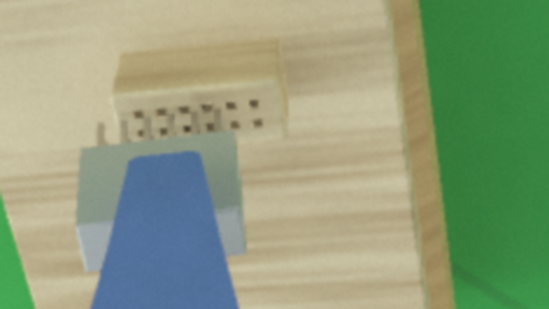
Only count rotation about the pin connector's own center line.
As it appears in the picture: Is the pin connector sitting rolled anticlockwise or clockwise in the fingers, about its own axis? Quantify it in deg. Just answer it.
anticlockwise, 1°

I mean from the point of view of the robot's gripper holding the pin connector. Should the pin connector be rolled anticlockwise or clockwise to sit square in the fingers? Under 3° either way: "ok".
ok
